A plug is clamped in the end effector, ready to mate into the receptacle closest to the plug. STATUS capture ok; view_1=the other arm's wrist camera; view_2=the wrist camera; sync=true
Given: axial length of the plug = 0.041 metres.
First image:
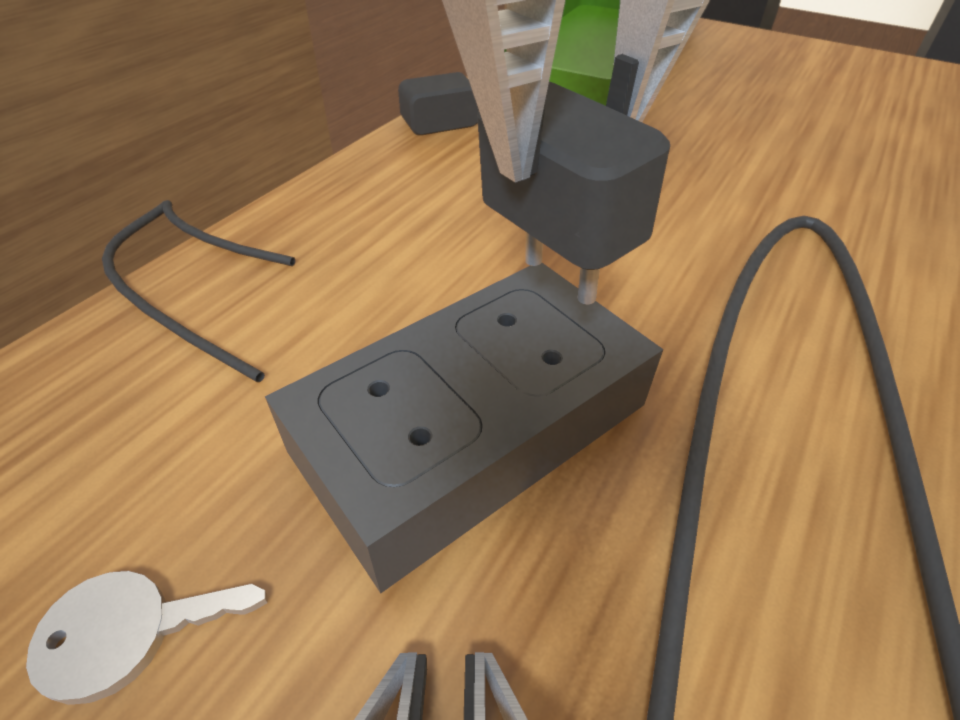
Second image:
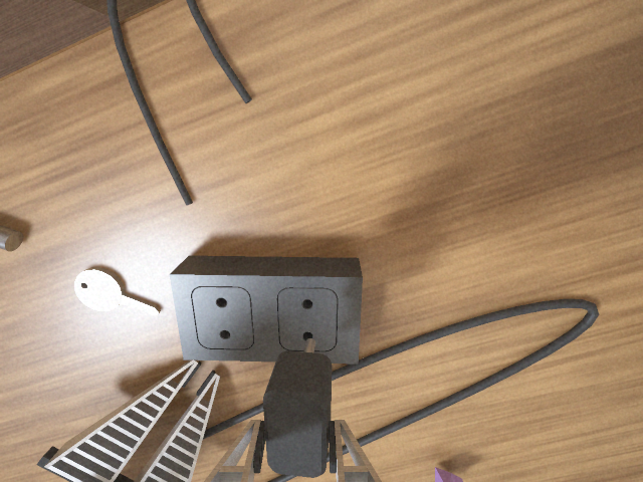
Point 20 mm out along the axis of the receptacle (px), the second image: (304, 345)
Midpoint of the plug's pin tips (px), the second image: (311, 359)
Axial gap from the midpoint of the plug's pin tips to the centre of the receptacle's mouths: 23 mm
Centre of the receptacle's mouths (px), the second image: (307, 320)
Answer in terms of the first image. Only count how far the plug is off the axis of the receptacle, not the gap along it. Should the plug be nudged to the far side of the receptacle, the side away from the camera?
Yes
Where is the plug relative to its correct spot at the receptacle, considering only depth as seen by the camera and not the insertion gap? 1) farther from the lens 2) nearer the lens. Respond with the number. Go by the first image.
2
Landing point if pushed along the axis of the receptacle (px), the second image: (313, 330)
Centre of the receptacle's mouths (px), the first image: (528, 337)
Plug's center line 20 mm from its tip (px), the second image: (304, 392)
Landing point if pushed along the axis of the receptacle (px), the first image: (550, 344)
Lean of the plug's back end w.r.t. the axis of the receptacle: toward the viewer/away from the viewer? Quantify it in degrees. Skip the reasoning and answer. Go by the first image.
3.2 deg toward
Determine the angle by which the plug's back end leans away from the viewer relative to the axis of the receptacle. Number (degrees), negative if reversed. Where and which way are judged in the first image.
-3.2
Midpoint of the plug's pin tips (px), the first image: (559, 280)
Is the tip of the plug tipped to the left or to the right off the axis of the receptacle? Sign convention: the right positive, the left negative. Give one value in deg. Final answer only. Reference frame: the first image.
3.5
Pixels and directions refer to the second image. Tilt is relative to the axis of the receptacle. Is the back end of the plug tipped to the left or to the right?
left
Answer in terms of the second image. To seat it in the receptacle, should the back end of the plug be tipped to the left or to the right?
right
